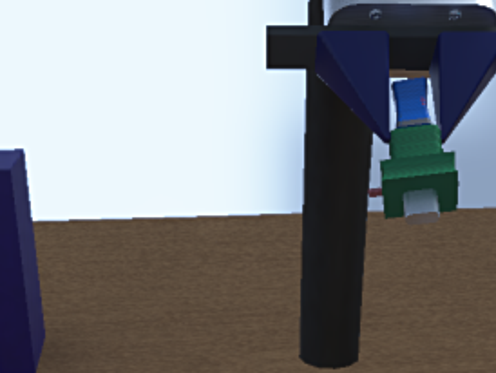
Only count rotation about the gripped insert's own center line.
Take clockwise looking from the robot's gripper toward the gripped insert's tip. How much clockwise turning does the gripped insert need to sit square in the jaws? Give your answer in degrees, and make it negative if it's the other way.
-10.5

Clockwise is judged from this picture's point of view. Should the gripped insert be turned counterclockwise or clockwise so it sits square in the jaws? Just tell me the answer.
Clockwise
